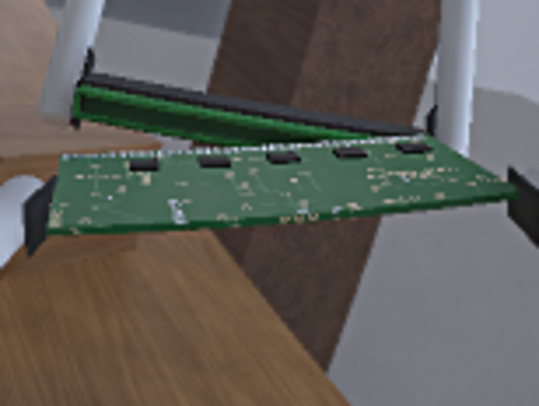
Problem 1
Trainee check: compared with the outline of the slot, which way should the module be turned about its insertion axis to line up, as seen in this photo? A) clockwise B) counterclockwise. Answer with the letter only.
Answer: A

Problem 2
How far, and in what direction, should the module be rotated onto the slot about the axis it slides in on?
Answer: 10.8 degrees clockwise

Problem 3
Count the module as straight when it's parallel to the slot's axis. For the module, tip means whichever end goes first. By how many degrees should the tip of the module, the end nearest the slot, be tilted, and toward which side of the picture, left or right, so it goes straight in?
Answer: 11.1° to the right

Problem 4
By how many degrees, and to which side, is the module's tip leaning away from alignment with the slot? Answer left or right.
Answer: 11.1 degrees, left

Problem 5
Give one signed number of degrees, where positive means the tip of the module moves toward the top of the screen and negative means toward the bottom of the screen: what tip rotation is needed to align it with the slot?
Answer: -3.2

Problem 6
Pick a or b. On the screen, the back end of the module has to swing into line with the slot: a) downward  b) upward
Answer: b

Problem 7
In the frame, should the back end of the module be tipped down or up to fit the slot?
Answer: up
